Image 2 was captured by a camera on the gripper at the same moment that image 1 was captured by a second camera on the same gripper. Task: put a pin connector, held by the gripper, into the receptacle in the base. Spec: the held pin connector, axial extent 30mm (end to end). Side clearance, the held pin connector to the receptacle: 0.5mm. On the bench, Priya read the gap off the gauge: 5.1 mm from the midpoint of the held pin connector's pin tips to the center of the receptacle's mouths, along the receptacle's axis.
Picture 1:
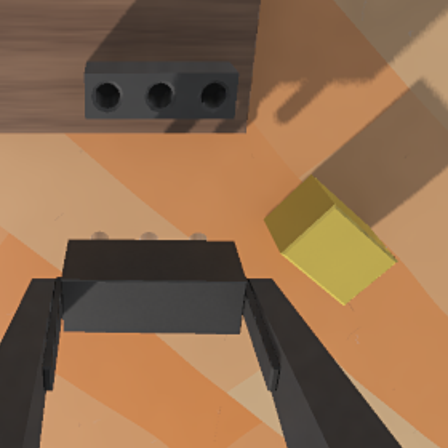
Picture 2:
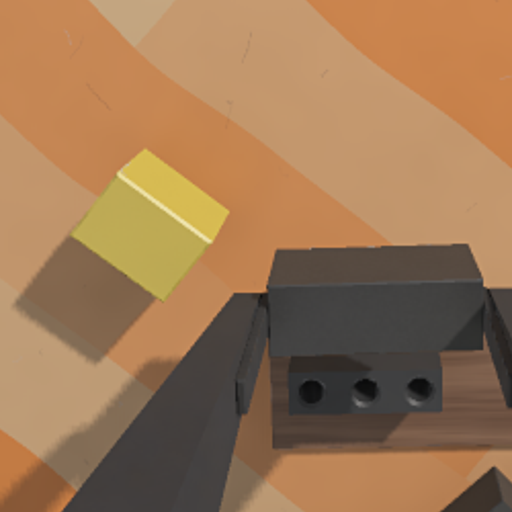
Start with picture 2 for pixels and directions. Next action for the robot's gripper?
Shift the pin connector 1 mm to the left and 34 mm away from the viewer. Then guide it straight in.
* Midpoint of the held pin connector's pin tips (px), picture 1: [148, 240]
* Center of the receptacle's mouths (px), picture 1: [160, 96]
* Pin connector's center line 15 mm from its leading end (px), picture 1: [150, 271]
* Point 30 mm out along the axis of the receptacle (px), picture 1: [172, 137]
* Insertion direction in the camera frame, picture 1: [0.00, -0.50, 0.87]
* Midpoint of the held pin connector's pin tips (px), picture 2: [371, 256]
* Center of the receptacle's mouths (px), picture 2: [365, 392]
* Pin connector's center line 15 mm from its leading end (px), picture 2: [373, 285]
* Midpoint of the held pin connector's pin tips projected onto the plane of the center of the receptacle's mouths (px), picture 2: [371, 247]
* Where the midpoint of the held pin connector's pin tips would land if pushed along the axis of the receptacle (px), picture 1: [147, 231]
